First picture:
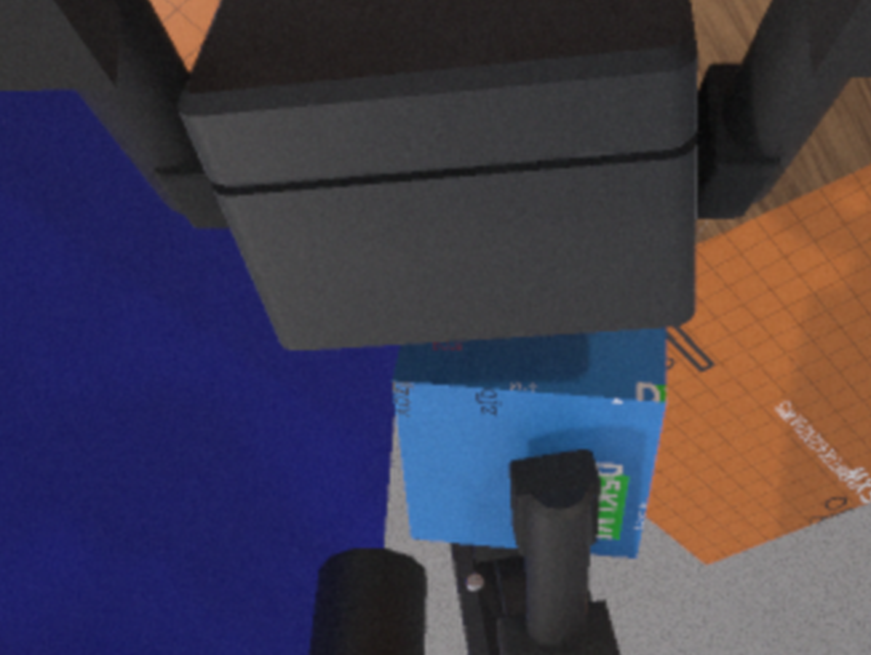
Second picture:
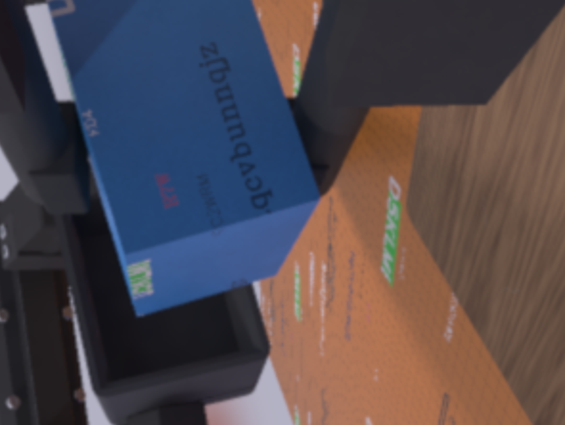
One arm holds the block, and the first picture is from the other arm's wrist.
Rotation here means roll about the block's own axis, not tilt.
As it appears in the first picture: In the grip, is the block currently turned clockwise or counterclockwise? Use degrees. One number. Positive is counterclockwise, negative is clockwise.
-16
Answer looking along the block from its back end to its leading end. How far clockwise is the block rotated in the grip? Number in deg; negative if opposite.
-16
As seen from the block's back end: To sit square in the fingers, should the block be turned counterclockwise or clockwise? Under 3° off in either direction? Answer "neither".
clockwise
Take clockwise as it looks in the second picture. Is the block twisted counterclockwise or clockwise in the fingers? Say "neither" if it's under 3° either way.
counterclockwise
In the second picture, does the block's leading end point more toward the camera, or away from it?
away
